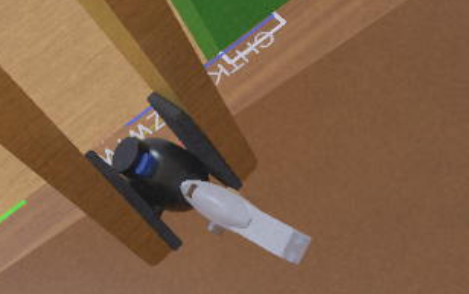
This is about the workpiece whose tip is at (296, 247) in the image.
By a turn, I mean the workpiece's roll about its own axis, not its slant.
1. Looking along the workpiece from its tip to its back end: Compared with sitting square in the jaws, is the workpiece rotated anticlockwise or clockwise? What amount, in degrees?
Anticlockwise, 18°
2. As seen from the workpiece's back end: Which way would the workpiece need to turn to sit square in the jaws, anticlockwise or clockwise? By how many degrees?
Anticlockwise, 18°
